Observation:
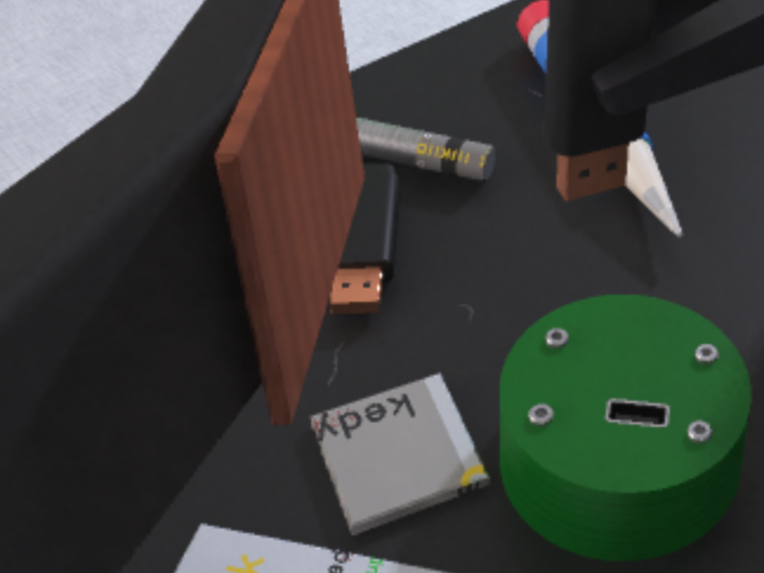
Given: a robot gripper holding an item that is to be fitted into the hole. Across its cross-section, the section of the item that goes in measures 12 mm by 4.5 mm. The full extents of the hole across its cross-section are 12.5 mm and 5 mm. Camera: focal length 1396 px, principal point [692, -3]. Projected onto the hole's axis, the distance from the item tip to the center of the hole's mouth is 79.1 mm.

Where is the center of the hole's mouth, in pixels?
[637, 413]
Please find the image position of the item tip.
[591, 186]
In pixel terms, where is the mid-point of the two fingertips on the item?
[583, 72]
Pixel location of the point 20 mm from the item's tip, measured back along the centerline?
[596, 99]
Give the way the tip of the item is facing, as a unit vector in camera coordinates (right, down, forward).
[-0.09, 0.83, 0.55]
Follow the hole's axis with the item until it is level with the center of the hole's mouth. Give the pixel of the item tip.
[580, 468]
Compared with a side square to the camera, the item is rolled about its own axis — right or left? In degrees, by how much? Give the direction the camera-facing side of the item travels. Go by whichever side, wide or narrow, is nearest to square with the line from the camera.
26 degrees right
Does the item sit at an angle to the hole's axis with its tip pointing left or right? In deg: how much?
1 degree left
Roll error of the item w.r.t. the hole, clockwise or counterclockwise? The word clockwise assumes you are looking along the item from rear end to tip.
counterclockwise
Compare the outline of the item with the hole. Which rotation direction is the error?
Counterclockwise
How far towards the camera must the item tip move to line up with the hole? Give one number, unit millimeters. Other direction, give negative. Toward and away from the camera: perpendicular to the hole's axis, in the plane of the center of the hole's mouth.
-15.4
